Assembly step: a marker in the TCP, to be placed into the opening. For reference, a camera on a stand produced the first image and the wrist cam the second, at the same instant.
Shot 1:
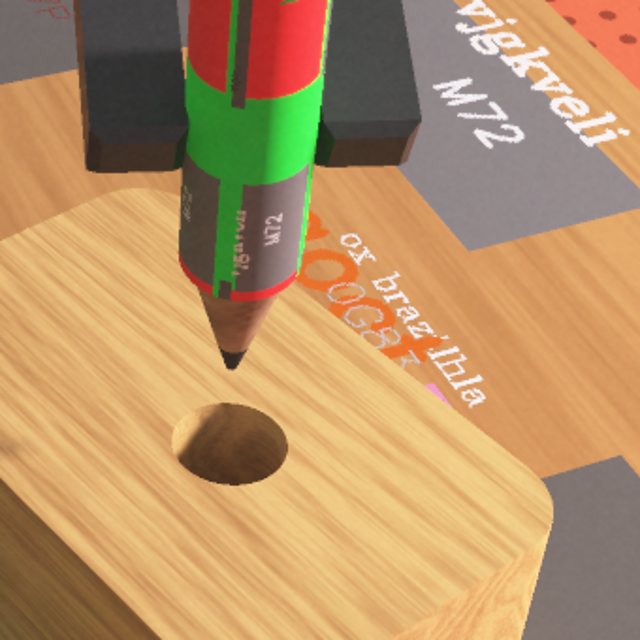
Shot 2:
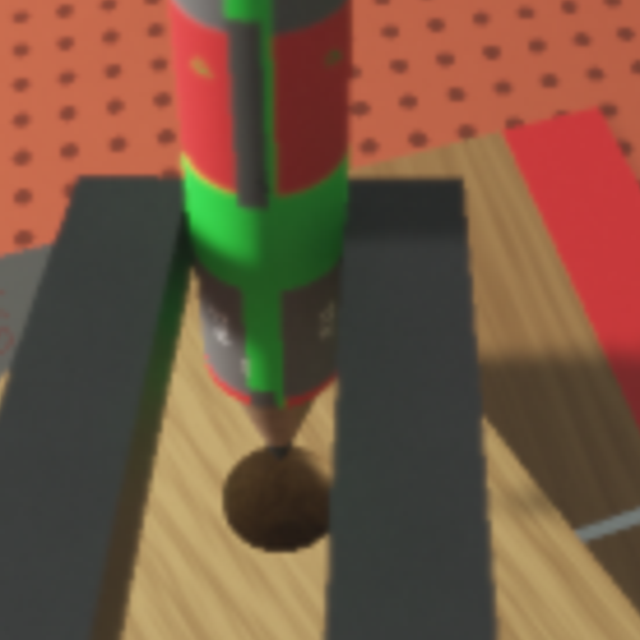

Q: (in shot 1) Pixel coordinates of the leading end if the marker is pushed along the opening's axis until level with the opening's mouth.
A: [223, 443]
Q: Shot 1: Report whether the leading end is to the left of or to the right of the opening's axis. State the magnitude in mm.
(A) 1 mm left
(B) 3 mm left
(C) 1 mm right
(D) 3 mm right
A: A
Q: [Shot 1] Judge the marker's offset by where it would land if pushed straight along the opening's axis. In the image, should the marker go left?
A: No
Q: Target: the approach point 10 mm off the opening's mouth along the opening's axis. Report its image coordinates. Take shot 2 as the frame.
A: [276, 471]
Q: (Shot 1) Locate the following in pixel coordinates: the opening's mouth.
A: [229, 443]
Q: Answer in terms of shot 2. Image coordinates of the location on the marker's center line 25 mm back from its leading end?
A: [274, 344]
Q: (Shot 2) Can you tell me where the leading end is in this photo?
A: [279, 454]
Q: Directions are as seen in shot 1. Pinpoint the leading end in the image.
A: [231, 365]
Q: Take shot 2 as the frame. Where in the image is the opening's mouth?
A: [281, 497]
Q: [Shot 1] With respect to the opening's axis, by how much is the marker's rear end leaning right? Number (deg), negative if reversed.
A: -1
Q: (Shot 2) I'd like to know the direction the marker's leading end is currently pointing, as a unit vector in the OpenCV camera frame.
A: [-0.04, 0.74, 0.67]
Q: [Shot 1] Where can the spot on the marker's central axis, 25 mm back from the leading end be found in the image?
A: [240, 248]
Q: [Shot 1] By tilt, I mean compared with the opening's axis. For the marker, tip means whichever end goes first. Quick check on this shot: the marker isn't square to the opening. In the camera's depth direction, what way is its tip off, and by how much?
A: Away from the camera, 8°
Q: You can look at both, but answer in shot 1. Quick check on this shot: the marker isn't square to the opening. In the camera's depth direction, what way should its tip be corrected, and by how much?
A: Toward the camera, 8°
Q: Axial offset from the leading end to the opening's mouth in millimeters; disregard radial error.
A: 16 mm
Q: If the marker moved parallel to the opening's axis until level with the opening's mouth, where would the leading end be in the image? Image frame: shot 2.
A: [288, 498]
